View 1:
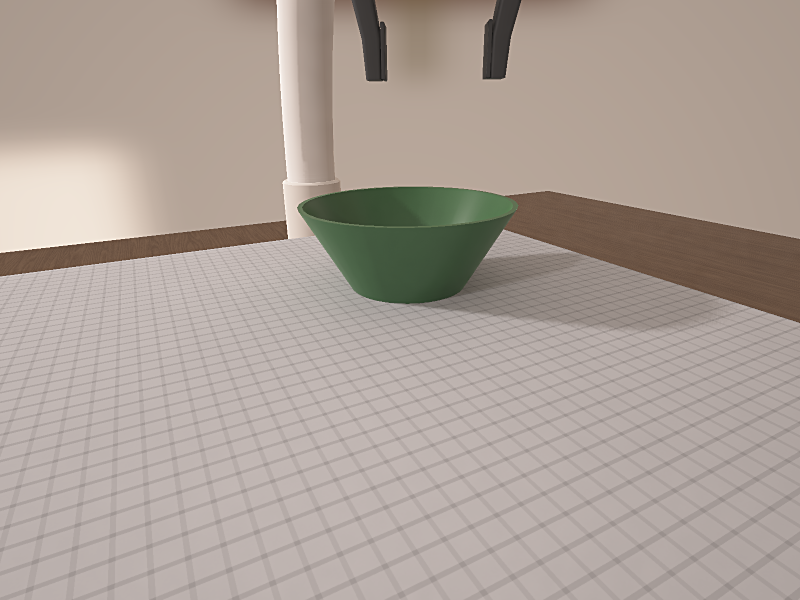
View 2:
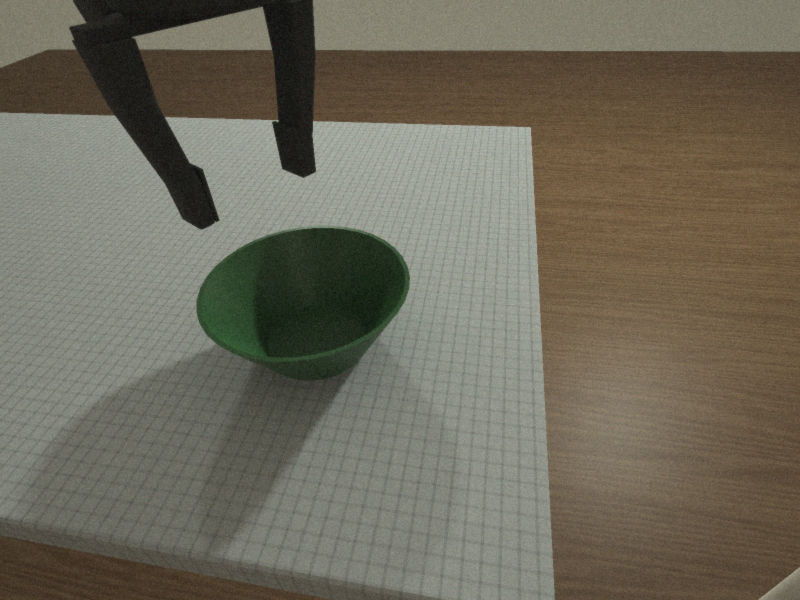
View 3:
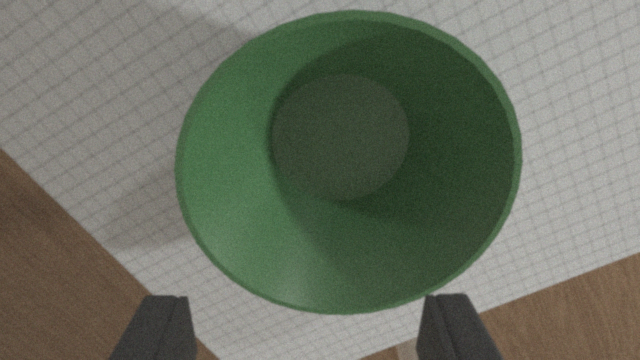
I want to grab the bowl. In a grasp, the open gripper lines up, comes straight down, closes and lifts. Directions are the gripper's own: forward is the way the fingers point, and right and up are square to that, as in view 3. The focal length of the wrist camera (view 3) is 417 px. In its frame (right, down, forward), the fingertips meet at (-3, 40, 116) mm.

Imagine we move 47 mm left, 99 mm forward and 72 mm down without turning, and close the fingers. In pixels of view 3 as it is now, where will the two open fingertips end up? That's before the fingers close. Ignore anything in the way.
(168, 277) and (280, 276)

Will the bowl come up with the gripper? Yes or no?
No

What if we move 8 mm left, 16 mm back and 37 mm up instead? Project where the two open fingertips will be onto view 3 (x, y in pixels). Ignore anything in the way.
(106, 256) and (421, 255)

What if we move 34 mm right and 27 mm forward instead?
(313, 259) and (499, 258)
